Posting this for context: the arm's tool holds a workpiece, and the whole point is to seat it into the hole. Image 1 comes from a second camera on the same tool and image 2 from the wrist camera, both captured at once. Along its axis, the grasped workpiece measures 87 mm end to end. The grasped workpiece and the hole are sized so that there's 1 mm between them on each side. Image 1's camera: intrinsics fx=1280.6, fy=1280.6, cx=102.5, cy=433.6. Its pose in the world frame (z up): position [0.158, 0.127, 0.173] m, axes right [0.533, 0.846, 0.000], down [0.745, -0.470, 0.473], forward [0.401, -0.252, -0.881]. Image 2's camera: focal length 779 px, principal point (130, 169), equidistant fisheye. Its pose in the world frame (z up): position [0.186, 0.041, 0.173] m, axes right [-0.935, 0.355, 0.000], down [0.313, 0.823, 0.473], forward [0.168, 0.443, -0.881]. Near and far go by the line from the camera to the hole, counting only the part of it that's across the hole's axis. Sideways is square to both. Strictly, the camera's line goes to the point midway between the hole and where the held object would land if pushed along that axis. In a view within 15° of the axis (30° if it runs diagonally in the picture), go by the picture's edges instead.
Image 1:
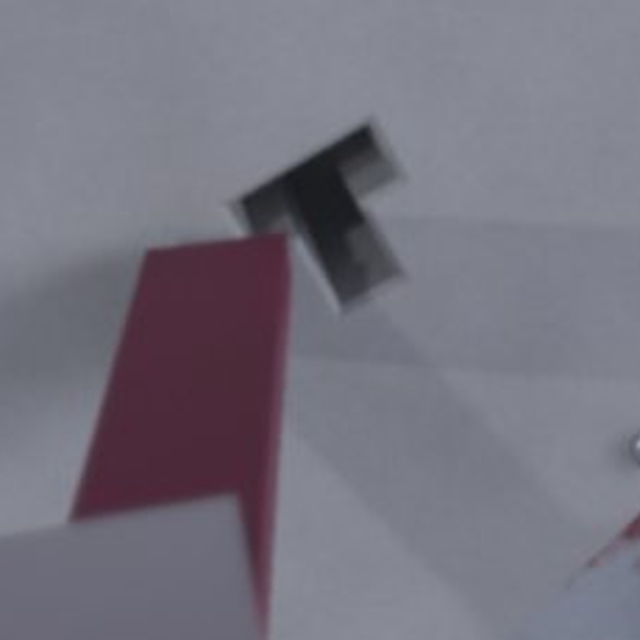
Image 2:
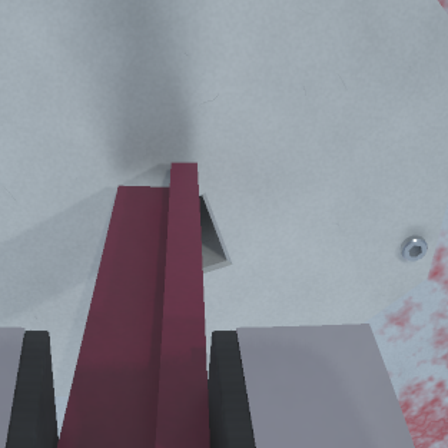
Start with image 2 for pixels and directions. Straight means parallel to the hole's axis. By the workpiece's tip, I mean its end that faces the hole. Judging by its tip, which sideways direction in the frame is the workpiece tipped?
Right

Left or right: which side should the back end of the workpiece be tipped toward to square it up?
Right

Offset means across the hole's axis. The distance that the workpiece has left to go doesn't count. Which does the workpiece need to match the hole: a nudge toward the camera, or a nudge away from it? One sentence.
It needs a nudge away from the camera.

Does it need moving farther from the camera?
Yes.

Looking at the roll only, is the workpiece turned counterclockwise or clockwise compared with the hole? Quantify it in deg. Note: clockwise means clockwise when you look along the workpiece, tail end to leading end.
21° clockwise

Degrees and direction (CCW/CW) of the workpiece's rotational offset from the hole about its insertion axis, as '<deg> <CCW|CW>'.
21 CW

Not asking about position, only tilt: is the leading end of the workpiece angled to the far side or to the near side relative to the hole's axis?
Far side

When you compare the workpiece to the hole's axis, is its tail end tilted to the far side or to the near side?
Near side
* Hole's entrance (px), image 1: (334, 231)
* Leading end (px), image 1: (226, 303)
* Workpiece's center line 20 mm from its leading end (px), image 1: (210, 405)
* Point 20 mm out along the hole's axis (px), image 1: (369, 305)
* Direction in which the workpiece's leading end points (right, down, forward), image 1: [0.15, -0.55, 0.82]
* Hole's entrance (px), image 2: (175, 243)
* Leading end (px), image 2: (157, 198)
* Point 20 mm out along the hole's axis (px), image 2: (181, 306)
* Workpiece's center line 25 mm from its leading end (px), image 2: (151, 255)
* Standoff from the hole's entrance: 4 mm
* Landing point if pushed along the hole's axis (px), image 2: (156, 188)
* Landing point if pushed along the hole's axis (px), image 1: (222, 289)
